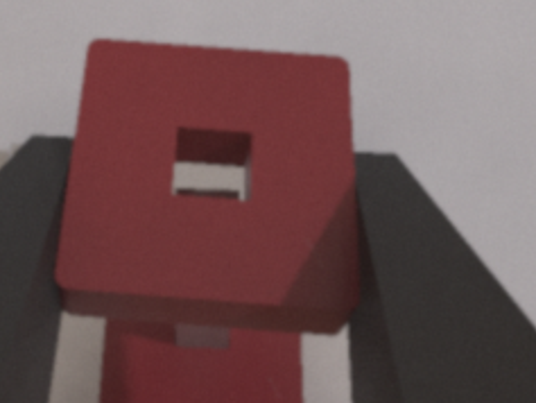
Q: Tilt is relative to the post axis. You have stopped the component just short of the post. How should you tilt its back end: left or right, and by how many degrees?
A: Left, 3°
